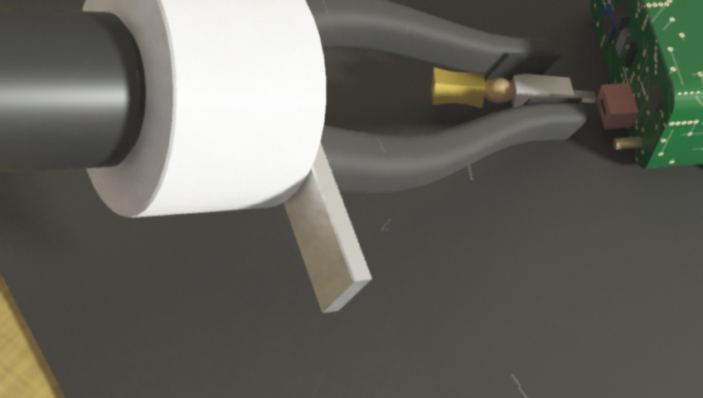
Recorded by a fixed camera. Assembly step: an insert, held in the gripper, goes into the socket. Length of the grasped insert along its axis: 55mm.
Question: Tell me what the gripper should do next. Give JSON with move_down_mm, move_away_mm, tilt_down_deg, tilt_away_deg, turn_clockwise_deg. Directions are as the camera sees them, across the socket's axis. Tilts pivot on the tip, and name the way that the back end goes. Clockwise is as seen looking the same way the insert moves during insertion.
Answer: {"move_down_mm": 3.6, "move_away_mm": -2.3, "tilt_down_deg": 8, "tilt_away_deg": -6, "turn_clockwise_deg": 23}

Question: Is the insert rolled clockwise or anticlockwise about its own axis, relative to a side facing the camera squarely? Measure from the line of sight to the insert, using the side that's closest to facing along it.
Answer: clockwise

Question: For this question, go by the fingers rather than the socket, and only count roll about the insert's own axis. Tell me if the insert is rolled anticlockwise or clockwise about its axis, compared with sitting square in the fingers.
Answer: anticlockwise
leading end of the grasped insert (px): [594, 97]
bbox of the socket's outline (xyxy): [600, 97, 606, 116]
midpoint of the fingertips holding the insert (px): [559, 88]
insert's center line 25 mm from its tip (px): [521, 92]
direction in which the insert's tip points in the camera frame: [1.00, 0.07, 0.01]
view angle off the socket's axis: 71°
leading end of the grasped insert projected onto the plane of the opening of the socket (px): [600, 96]
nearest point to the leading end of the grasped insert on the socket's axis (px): [597, 107]
